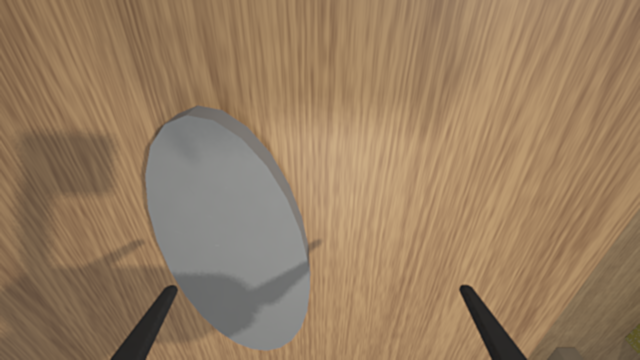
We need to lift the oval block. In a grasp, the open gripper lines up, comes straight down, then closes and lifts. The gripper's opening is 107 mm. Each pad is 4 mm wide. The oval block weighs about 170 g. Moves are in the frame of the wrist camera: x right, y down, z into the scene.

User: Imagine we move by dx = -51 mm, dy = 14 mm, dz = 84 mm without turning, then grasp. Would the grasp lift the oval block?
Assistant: Yes

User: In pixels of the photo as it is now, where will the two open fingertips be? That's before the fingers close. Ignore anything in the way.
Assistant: (163, 262) and (323, 262)

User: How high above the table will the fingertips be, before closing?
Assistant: 5 mm
